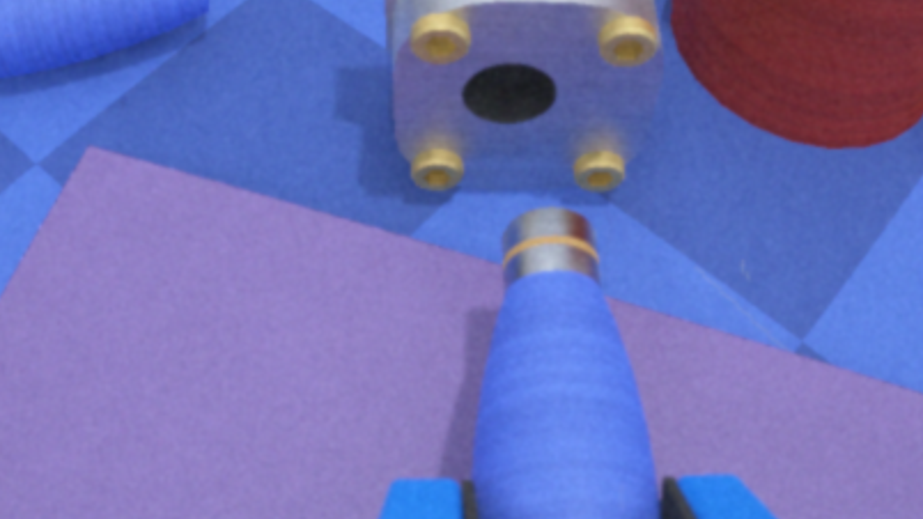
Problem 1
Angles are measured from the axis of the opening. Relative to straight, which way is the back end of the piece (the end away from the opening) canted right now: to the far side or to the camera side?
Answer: Camera side
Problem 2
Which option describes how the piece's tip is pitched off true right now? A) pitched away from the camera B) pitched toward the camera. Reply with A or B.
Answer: A
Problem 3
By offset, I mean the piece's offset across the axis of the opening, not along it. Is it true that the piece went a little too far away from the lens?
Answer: No
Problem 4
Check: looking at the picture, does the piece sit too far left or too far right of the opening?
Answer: Too far right
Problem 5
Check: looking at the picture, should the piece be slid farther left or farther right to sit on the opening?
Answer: Farther left
